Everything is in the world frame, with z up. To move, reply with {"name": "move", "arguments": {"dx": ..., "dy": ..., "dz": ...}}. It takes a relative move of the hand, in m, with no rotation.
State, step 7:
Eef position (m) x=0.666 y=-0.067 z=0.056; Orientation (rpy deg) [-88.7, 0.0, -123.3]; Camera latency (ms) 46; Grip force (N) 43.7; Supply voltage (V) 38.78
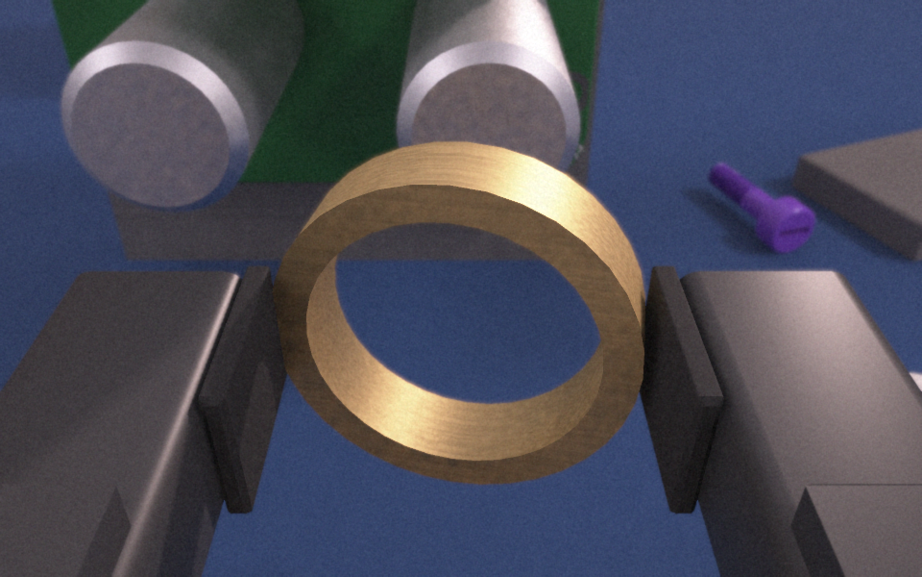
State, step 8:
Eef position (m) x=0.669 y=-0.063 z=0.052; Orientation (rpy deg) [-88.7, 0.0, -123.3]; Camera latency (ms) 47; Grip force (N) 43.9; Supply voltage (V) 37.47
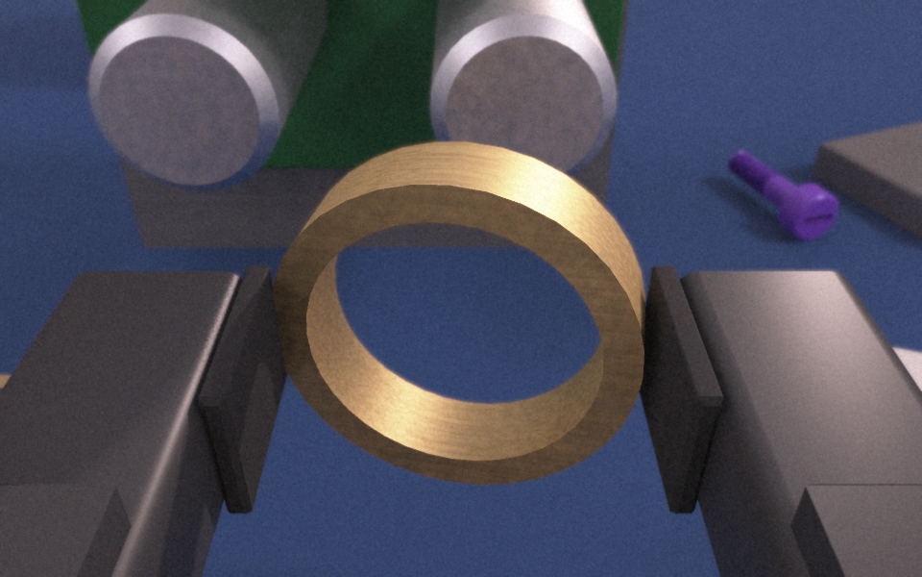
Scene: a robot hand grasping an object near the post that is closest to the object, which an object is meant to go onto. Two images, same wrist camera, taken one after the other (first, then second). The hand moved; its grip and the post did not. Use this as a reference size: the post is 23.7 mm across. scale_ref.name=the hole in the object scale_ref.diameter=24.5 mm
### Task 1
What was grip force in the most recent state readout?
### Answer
43.9 N
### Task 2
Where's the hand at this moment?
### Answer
x=0.669 y=-0.063 z=0.052
